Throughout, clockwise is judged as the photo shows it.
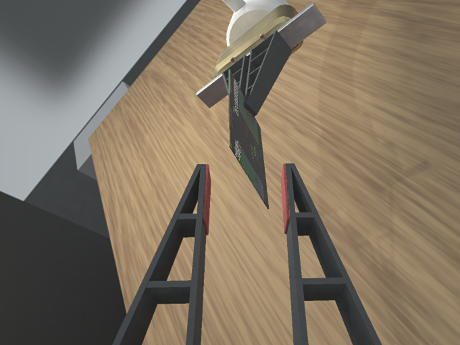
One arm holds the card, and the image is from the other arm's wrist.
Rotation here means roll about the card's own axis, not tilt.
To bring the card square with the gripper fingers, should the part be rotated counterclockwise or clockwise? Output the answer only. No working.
Counterclockwise

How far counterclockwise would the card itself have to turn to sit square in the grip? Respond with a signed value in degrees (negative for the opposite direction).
17

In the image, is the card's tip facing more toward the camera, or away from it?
Toward
